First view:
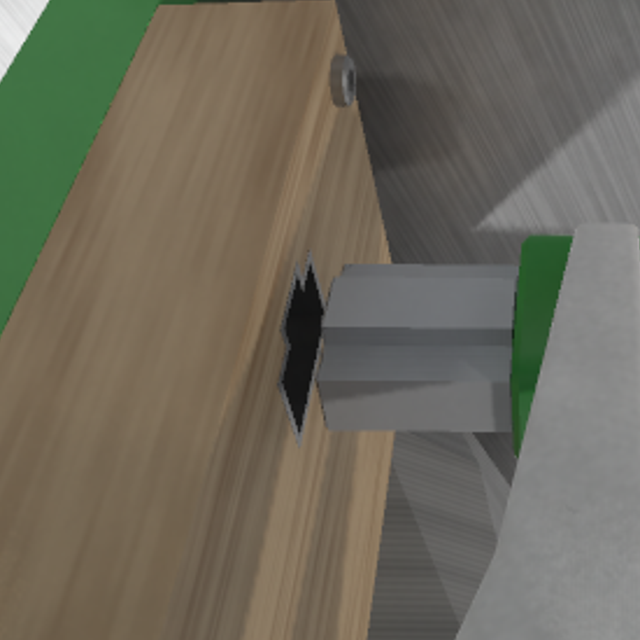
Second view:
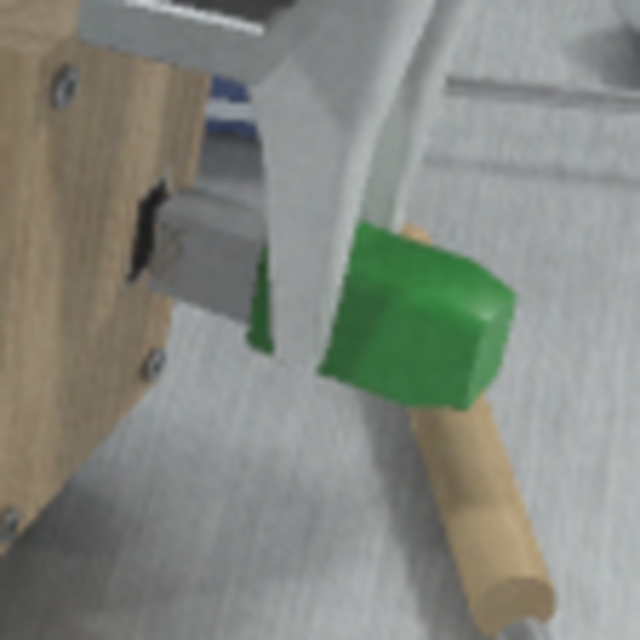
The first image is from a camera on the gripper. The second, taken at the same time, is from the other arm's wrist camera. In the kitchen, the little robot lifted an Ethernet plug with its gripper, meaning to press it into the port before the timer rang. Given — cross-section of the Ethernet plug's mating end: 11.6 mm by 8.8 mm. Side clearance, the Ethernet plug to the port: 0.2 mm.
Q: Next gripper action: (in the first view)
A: Swing the Ethernet plug's rear end 3° toward the top of the picture, pivoting on its tip. Then slide it straight in.
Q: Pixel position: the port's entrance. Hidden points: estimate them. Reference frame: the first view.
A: (304, 346)
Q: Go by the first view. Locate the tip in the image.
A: (333, 345)
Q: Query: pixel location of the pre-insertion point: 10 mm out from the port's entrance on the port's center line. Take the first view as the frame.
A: (427, 340)
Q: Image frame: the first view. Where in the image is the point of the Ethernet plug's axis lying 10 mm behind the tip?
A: (457, 346)
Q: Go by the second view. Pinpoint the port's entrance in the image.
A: (147, 230)
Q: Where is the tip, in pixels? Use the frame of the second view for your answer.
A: (164, 236)
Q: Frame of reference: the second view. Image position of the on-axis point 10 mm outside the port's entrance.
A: (222, 256)
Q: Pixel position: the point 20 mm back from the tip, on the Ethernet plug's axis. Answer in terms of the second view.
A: (314, 289)
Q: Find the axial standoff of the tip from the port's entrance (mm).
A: 2.4 mm
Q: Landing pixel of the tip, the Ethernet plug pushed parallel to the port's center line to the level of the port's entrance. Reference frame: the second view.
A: (147, 230)
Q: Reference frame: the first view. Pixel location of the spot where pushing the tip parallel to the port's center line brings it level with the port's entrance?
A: (304, 346)
